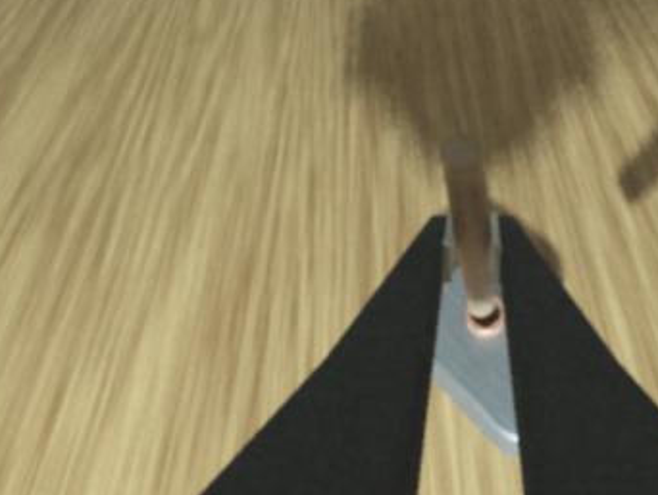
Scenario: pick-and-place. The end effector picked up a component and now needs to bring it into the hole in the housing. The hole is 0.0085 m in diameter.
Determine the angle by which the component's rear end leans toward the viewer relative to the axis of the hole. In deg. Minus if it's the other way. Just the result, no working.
-3.3

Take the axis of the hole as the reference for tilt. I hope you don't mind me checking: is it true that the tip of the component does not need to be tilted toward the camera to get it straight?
Yes

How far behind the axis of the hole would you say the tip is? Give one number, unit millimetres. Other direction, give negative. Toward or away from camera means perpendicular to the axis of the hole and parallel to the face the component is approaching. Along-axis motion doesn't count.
0

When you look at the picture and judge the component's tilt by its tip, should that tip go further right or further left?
The tip should go further left.

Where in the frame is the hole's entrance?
(485, 311)

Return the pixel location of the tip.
(480, 303)

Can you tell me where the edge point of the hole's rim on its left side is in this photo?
(470, 311)

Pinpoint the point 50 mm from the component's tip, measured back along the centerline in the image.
(467, 197)

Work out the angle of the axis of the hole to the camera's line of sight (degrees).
18.5 degrees

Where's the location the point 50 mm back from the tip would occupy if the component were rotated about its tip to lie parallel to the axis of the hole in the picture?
(476, 210)

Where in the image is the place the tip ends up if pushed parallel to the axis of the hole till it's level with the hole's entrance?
(481, 313)
